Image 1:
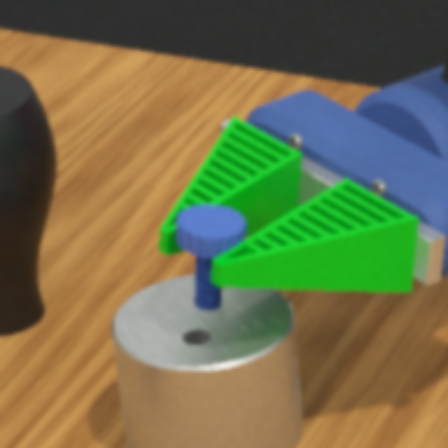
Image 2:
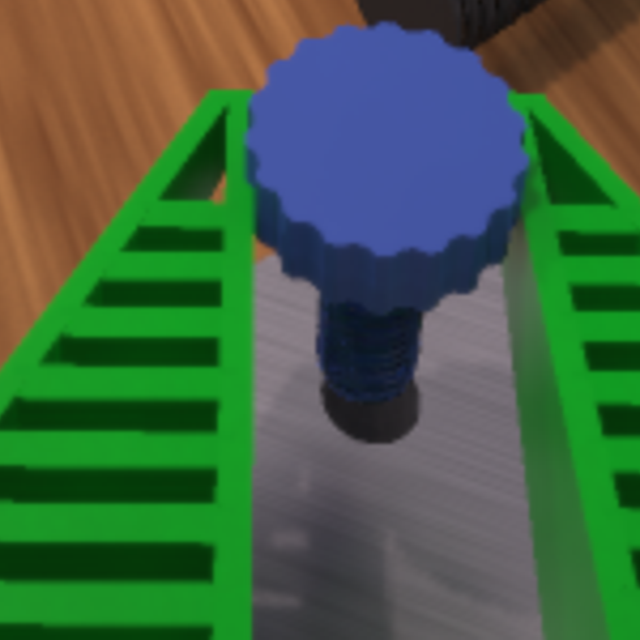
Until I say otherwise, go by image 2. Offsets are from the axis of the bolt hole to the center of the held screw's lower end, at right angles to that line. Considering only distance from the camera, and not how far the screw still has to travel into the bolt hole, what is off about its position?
It is too close to the camera
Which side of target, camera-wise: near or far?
Near.
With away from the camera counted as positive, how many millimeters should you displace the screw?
4.0 mm
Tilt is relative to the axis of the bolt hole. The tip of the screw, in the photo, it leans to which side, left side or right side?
right
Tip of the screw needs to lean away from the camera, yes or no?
No
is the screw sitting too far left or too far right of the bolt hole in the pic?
too far left
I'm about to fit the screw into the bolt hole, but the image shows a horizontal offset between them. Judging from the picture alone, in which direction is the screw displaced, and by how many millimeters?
Left, 1.0 mm.
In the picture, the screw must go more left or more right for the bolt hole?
More right
